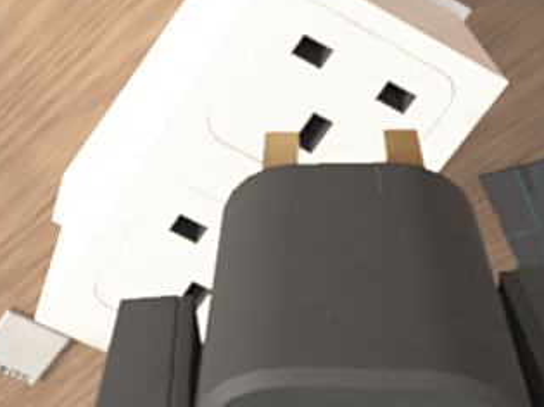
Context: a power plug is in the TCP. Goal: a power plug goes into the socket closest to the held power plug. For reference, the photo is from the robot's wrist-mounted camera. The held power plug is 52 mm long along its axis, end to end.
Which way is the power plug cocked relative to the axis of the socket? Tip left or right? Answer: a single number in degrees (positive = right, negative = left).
8
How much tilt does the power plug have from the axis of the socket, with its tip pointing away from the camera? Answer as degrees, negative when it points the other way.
-4
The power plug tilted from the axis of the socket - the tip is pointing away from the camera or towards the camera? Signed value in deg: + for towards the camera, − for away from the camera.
4
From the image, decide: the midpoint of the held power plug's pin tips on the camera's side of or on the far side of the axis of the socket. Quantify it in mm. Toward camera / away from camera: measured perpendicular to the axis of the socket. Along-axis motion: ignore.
far side, 2 mm
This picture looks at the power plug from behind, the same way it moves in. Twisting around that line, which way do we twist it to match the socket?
Clockwise.
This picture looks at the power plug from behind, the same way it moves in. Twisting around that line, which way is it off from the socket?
Counterclockwise.
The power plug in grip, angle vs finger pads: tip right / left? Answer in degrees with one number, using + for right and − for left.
6
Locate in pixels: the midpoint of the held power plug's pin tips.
[342, 176]
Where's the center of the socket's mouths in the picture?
[330, 107]
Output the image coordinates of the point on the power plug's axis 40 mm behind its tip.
[357, 386]
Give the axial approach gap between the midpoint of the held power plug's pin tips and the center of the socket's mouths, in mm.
21 mm
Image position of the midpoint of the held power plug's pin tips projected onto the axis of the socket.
[347, 168]
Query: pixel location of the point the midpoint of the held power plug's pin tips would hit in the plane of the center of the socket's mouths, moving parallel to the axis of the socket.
[327, 114]
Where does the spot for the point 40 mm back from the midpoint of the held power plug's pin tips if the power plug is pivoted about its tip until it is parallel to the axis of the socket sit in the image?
[391, 368]
